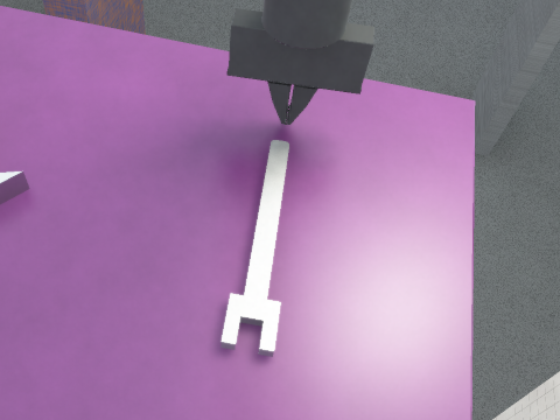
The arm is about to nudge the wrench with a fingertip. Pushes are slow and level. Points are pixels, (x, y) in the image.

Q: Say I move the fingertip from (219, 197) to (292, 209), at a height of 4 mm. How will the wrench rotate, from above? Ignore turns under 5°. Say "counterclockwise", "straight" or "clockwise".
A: clockwise
